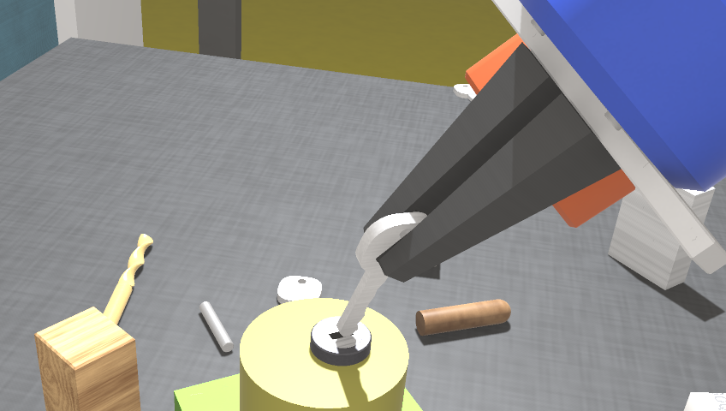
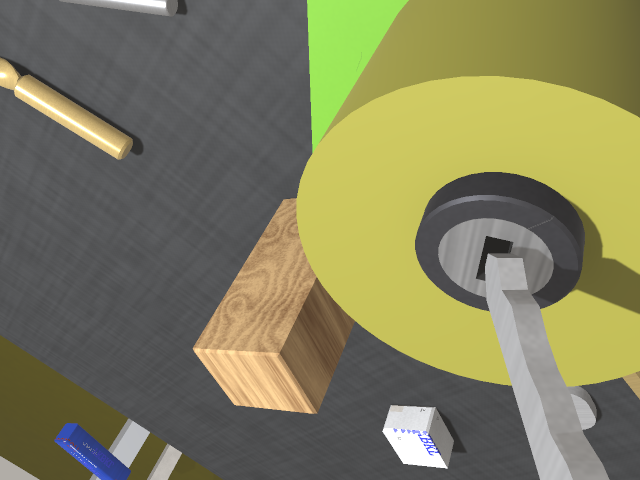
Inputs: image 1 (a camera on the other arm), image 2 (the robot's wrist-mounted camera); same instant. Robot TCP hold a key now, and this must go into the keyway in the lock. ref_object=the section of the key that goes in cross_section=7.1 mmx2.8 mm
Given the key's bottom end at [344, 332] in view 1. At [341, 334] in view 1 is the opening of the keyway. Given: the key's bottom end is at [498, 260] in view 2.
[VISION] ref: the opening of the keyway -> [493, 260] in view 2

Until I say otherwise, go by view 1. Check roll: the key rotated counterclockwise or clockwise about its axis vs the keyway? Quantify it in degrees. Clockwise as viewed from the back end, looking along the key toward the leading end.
0°
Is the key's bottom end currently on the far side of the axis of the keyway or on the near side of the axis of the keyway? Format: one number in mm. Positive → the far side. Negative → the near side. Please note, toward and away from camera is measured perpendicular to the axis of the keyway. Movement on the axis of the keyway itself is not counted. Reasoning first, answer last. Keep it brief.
View 1: leading end at [344, 332], keyway at [341, 334]
View 2: leading end at [498, 260], keyway at [493, 260]
Let g be the gap along the axis, d the offset away from view 1's camera, and s the offset to the right in view 1
s ≈ 1.1 mm
In view 1 it looks 0.6 mm out along the axis: 0.78 g + 0.62 d = 0.6
In view 2 it looks -0.2 mm out along the axis: 0.71 g - 0.35 d - 0.61 s = -0.2
Solving: g = 0.7 mm, d = 0.1 mm
=> 0.1
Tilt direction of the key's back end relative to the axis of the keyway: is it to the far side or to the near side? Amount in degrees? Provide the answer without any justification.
Near side, 15°
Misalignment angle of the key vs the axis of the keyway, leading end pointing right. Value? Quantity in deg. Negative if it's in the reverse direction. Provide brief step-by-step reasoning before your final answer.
Leading end at [344, 332]
50 mm back along its center line: [403, 228]
If it were straight, that would be at [356, 190]
The difference has a component of 48.2 px right
At about 3.67 px/mm, that's 48.2 / 3.67 = 13.1 mm
Its back end leans asin(13.1 / 50) = 15° that way, so its leading end points left
=> -15
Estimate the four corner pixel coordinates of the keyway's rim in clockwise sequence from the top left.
[328, 334], [349, 328], [354, 334], [332, 340]
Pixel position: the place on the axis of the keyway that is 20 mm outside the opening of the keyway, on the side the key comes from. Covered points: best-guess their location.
[345, 281]
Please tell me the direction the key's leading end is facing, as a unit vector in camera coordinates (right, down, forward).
[-0.32, 0.67, 0.67]
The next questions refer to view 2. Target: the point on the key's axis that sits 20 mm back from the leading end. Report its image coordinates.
[548, 406]
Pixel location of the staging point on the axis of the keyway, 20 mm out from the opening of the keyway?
[460, 406]
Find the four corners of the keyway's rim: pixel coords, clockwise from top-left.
[486, 235], [513, 241], [501, 284], [475, 278]
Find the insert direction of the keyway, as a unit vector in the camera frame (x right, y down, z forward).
[0.35, -0.67, 0.66]
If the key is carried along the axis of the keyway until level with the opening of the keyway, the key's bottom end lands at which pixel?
[499, 256]
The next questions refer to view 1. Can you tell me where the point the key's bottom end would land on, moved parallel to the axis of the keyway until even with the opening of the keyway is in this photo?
[344, 334]
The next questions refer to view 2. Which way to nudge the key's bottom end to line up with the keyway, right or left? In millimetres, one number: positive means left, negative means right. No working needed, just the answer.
0.5
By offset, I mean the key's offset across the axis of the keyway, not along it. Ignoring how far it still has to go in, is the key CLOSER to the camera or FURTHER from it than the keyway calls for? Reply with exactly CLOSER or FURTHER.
CLOSER
